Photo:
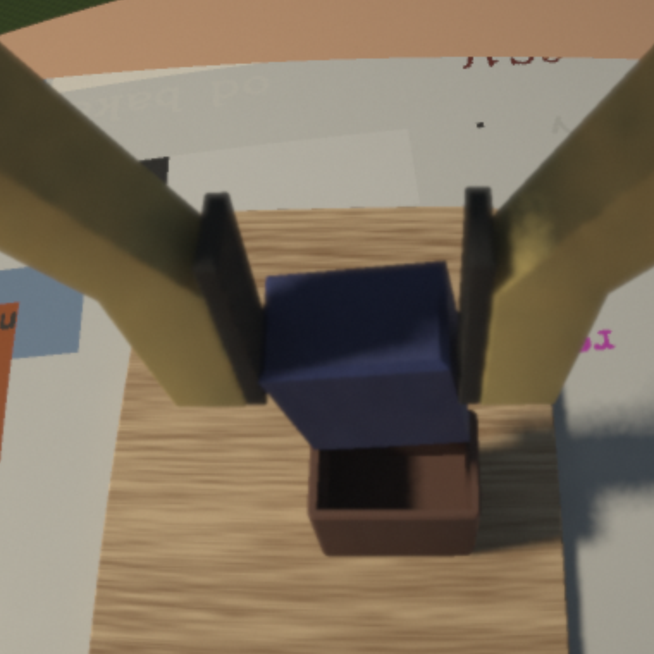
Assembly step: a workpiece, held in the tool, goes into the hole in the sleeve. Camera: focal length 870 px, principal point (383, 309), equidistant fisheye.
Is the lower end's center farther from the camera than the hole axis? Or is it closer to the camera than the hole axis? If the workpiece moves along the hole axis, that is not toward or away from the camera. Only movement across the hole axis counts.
Farther
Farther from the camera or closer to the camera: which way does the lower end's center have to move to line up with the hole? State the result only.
Closer
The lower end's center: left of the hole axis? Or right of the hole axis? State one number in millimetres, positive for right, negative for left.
0.4
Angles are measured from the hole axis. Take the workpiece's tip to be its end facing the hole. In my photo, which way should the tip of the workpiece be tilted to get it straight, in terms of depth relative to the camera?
Toward the camera
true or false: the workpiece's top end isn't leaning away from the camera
true
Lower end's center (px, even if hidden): (391, 401)
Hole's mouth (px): (394, 462)
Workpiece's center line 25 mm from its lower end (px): (353, 322)
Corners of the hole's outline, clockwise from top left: (320, 417), (469, 416), (472, 509), (315, 509)
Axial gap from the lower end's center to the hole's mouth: 11.1 mm
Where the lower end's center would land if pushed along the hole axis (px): (394, 433)
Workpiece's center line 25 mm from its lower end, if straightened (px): (384, 304)
